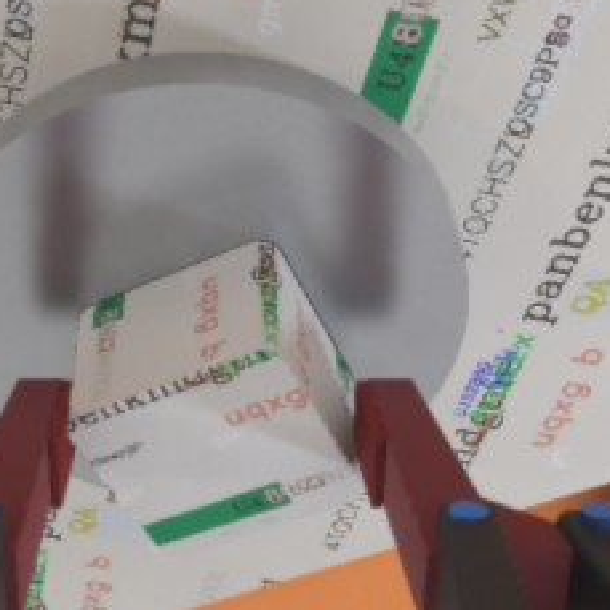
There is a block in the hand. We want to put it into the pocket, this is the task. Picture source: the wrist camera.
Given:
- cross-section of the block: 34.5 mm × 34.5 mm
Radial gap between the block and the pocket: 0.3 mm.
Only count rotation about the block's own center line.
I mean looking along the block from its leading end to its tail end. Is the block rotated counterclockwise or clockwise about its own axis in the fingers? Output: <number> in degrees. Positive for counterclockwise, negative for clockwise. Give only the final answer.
-27
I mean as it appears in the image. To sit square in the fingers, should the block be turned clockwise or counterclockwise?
clockwise
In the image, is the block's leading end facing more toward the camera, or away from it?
away
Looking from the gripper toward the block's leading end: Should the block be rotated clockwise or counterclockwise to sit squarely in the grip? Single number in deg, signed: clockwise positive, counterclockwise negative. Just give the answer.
27
